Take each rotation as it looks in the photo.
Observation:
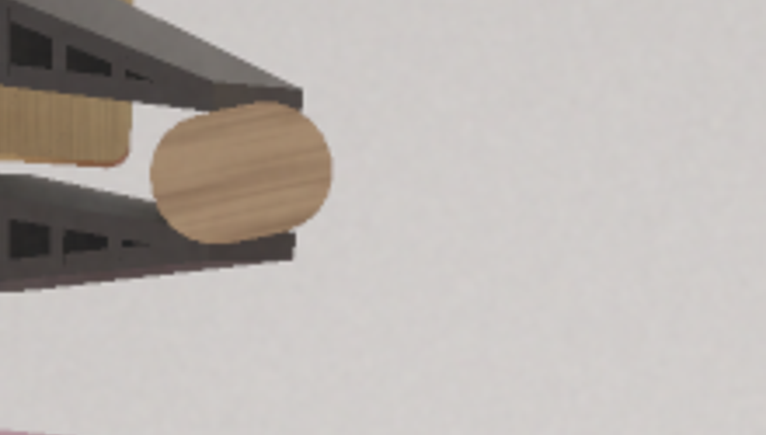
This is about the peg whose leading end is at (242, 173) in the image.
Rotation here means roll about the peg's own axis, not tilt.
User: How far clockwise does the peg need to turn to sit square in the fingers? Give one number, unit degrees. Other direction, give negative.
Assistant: 16.2
